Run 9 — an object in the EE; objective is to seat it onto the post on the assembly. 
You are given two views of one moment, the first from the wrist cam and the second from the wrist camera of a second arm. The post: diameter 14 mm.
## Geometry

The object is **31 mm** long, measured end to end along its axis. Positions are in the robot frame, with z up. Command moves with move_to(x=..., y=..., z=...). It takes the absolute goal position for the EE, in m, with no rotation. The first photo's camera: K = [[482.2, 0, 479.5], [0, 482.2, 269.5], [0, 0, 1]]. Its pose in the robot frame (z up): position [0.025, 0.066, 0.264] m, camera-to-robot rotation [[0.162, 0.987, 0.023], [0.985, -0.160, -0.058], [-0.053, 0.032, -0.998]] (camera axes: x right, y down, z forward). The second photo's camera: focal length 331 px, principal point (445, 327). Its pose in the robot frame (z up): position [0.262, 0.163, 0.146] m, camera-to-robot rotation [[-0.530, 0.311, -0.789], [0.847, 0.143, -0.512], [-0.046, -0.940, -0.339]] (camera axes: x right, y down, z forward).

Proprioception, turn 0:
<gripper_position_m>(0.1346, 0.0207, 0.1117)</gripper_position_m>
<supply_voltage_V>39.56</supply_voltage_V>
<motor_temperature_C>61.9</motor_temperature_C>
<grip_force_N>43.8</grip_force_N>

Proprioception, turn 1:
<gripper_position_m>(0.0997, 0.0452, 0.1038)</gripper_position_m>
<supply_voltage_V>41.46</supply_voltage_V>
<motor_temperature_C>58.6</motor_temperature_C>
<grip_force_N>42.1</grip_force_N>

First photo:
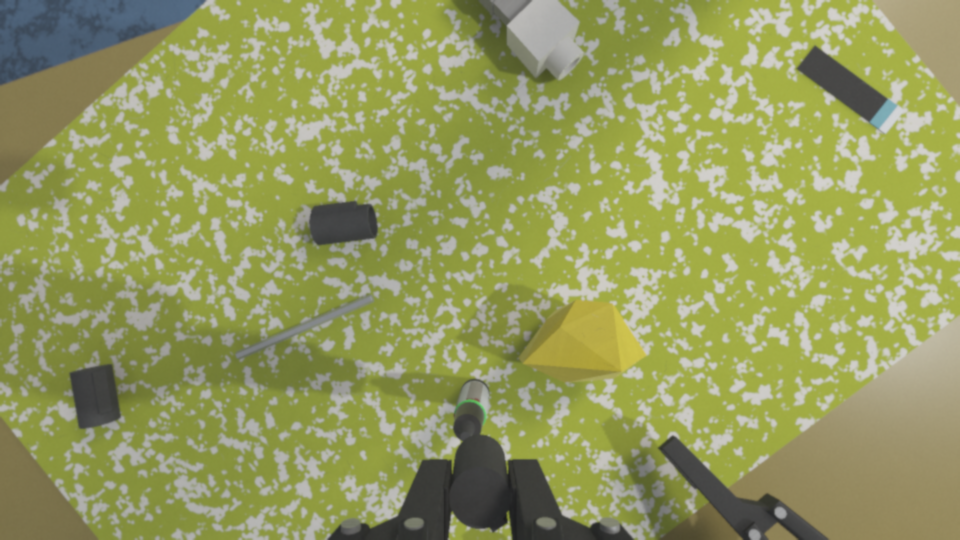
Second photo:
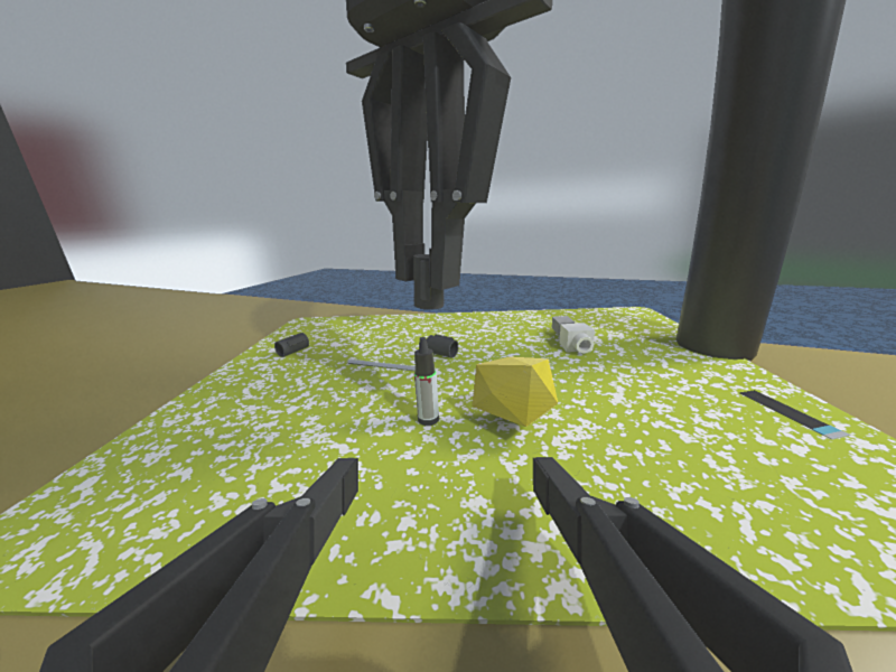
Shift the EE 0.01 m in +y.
move_to(x=0.0997, y=0.0552, z=0.1038)
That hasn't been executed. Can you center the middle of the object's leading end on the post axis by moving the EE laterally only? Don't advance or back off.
move_to(x=0.0991, y=0.0378, z=0.1038)
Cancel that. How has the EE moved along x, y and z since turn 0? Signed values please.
(-0.0349, 0.0245, -0.0079)
